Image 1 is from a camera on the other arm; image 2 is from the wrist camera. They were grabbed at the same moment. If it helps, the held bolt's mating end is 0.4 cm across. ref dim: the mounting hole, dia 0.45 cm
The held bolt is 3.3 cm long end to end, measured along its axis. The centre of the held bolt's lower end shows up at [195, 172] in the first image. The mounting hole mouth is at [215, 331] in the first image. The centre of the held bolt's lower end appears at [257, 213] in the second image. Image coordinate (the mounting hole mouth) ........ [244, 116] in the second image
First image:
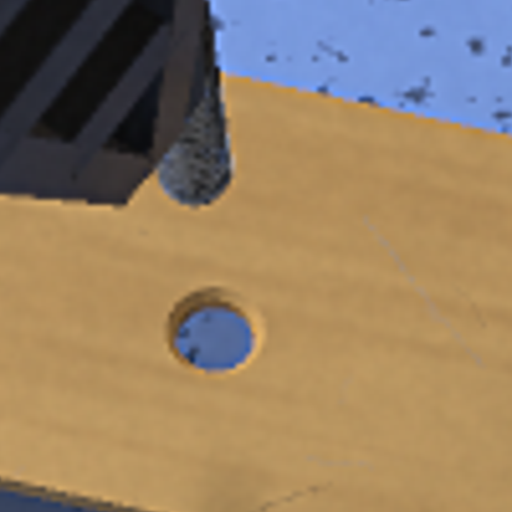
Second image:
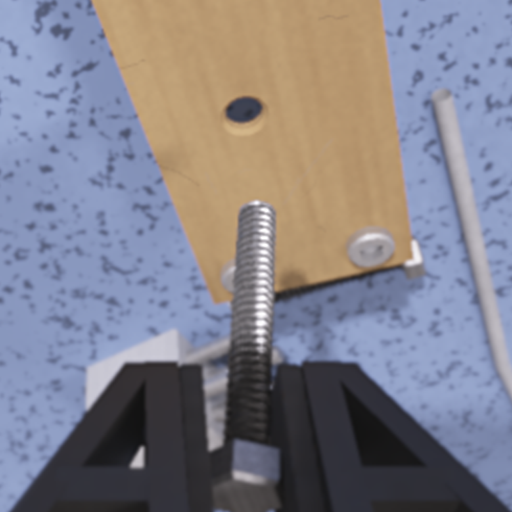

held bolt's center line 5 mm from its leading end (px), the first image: [188, 133]
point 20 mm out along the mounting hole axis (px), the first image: [215, 150]
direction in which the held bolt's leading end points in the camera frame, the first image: [0.04, 0.24, 0.97]
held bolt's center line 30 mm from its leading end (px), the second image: [244, 468]
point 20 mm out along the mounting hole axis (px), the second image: [263, 236]
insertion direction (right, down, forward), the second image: [0.00, -0.76, 0.65]
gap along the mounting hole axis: 18 mm
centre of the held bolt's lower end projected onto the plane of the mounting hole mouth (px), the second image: [241, 109]
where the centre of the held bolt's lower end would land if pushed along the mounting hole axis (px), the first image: [197, 329]
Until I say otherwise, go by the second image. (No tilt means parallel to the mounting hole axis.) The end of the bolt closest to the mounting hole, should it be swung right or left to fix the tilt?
It should be swung left.
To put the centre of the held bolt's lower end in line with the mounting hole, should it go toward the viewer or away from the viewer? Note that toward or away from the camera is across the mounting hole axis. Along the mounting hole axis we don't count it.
away
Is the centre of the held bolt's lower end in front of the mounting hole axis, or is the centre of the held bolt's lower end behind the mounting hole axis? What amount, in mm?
in front, 1 mm
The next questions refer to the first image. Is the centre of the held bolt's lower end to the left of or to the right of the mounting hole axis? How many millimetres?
left, 1 mm
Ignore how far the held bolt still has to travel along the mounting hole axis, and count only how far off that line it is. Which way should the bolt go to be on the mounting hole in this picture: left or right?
right
